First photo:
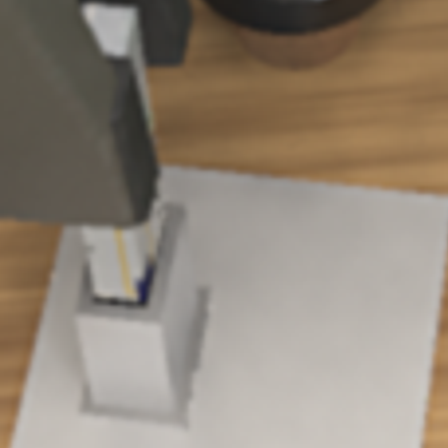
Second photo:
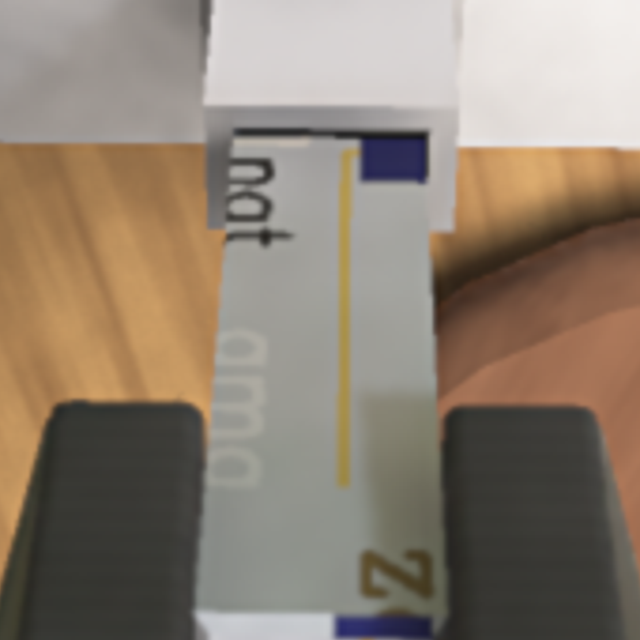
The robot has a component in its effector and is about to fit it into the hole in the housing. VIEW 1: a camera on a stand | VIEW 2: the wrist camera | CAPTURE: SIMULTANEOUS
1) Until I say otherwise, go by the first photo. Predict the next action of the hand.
It's lined up and straight, so slide it straight in.
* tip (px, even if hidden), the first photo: (131, 256)
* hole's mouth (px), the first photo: (130, 258)
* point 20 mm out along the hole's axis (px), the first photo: (117, 184)
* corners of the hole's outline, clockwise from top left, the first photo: (113, 209), (167, 215), (147, 308), (92, 302)
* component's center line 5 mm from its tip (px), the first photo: (128, 238)
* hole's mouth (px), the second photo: (330, 169)
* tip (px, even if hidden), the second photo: (328, 169)
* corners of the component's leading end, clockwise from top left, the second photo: (244, 139), (413, 141), (410, 199), (245, 196)
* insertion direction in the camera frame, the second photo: [0.01, -0.57, 0.82]
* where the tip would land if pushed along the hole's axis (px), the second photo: (328, 168)
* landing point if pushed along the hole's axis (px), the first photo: (131, 257)
